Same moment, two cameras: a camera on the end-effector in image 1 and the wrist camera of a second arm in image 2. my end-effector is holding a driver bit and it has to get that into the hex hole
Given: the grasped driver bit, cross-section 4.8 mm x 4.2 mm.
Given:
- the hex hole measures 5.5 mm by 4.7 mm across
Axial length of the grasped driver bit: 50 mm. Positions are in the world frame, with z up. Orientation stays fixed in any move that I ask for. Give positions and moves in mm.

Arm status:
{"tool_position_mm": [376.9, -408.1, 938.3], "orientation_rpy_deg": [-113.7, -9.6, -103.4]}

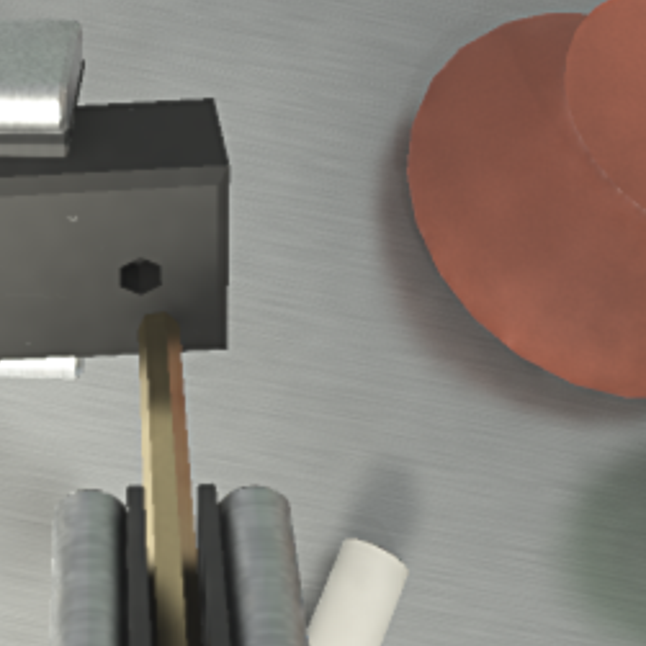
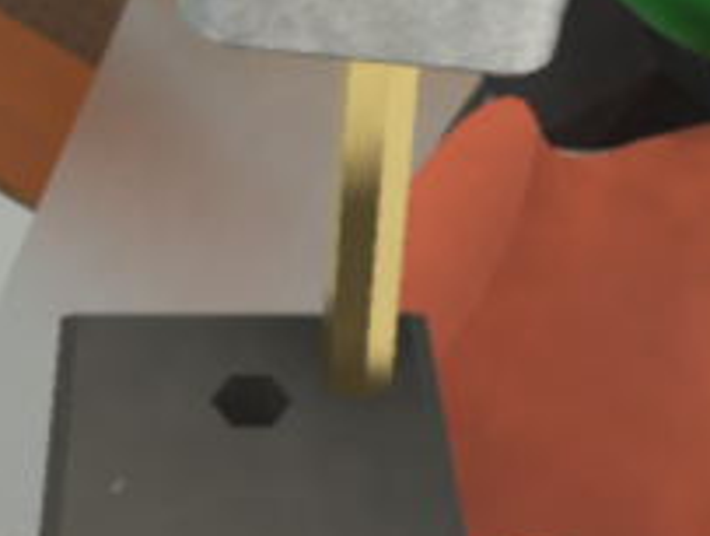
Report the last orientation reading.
[-113.7, -9.6, -103.4]
